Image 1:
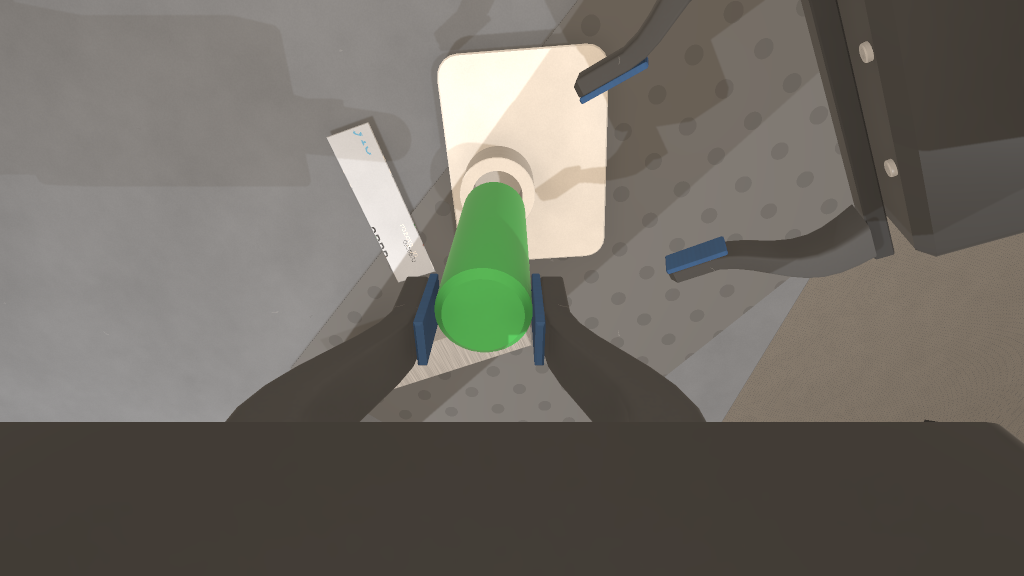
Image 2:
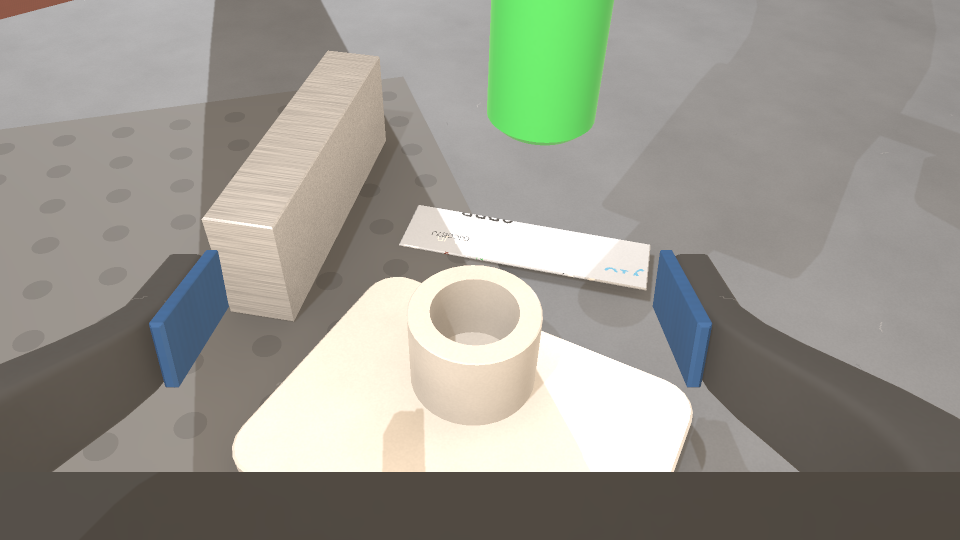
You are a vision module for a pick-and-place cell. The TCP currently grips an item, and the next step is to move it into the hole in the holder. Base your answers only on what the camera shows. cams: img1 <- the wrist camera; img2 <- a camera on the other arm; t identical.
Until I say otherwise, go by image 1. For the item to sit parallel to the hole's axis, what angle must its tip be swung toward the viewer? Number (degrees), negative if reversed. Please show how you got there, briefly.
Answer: If it were straight, the item would be seen about 19° from end-on
It's seen about 19° from end-on
Its back end leans 19 - 19 = 0°
So: 0
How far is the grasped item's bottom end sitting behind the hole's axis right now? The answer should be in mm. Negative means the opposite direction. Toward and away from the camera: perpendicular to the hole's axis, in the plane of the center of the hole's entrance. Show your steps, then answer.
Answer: Image 1: tip at (494, 210), hole at (497, 196)
Image 2: tip at (540, 120), hole at (474, 310)
Let g be the gap along the axis, d the offset away from image 1's camera, and s the offset to the right in image 1
s ≈ -0.7 mm
In image 1 it looks 5.5 mm out along the axis: 0.29 g + 0.96 d = 5.5
In image 2 it looks 41.3 mm out along the axis: 0.68 g + 0.44 d - 0.58 s = 41.3
Solving: g = 70.1 mm, d = -15.5 mm
So: -15.5
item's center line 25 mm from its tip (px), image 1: (491, 235)
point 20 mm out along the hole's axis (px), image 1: (496, 208)
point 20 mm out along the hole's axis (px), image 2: (476, 260)
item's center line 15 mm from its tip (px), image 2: (546, 54)
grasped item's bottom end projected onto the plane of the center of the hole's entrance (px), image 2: (518, 334)
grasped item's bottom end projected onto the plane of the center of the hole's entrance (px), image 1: (498, 166)
